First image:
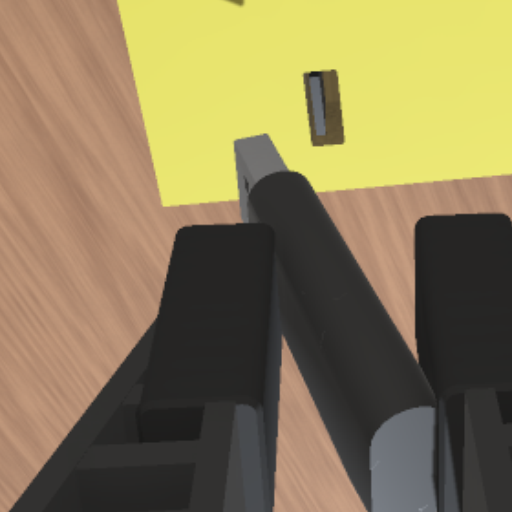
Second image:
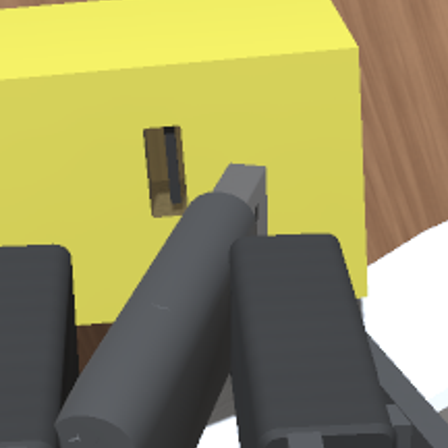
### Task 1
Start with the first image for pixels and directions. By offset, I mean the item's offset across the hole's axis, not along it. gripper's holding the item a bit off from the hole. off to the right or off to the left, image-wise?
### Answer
to the left
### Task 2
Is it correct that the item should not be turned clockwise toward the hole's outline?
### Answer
Yes
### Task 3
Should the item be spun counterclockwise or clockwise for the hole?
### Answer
Counterclockwise
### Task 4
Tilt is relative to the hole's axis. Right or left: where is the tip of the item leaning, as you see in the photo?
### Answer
left
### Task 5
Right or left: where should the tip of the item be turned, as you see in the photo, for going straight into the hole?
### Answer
right
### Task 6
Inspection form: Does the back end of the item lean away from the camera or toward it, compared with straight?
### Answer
The back end leans 3° toward the camera.
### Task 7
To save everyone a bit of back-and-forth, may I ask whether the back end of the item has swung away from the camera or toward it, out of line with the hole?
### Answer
Toward
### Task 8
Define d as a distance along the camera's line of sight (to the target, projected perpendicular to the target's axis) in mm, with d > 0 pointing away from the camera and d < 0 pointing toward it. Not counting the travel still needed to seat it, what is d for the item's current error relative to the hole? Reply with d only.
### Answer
1.4
